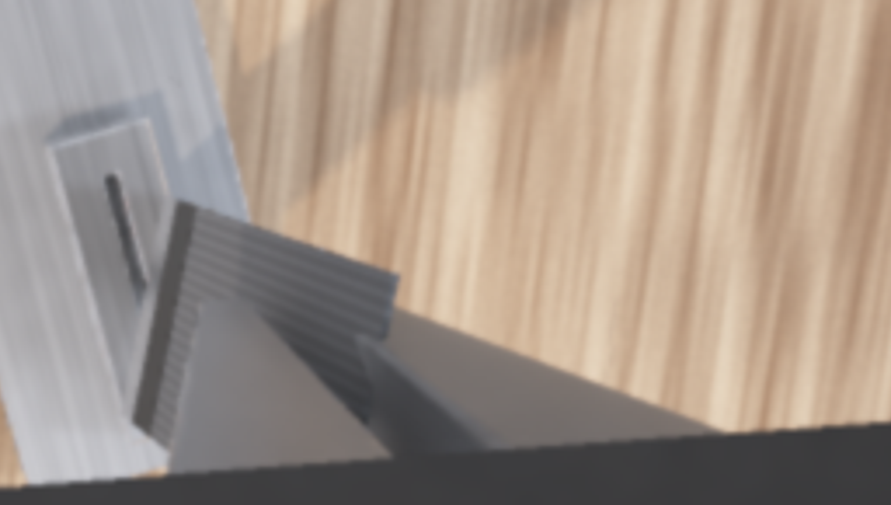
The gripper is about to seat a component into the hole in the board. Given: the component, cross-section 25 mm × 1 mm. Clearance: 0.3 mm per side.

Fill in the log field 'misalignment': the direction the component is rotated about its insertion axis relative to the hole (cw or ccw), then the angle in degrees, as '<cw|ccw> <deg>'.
cw 27.0
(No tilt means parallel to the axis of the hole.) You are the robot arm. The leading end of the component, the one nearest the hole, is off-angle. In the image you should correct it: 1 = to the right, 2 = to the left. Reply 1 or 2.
1
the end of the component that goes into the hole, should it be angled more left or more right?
right
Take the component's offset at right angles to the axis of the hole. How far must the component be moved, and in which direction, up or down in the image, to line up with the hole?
2.3 mm up
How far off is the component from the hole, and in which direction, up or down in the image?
2.3 mm down
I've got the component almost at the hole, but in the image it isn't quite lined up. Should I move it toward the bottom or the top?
top
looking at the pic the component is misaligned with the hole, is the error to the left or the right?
to the right
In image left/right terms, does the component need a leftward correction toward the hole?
Yes
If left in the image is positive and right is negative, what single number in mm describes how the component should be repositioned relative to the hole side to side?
+0.6 mm
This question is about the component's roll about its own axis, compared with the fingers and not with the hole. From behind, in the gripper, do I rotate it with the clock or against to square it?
against
